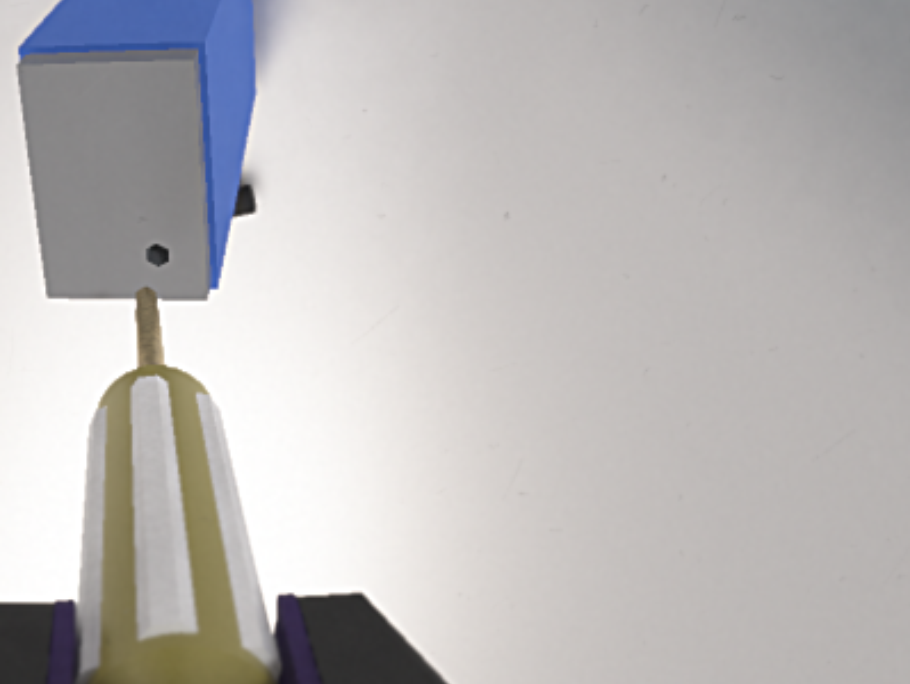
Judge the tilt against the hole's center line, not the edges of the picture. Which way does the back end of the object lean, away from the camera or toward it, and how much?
Toward the camera, 17 degrees.
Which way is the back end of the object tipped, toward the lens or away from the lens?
Toward the lens
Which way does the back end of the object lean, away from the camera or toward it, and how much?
Toward the camera, 17 degrees.
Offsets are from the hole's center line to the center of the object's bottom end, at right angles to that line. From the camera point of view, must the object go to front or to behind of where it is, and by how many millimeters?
To front, 1.0 mm
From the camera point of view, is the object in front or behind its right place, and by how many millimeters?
Behind, 1.0 mm
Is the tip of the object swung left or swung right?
It's swung left.
